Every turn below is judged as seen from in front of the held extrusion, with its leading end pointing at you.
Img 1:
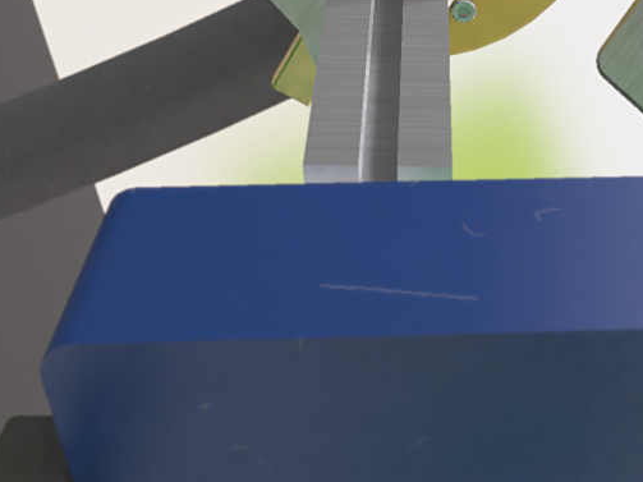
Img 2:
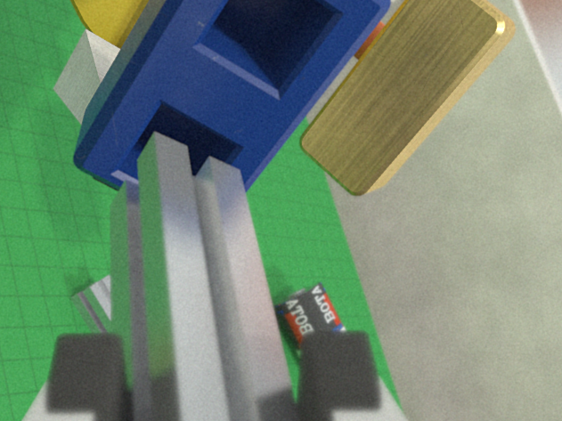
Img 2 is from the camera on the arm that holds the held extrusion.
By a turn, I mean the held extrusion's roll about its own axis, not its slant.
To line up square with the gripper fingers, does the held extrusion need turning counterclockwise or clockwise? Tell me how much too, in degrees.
31 degrees clockwise
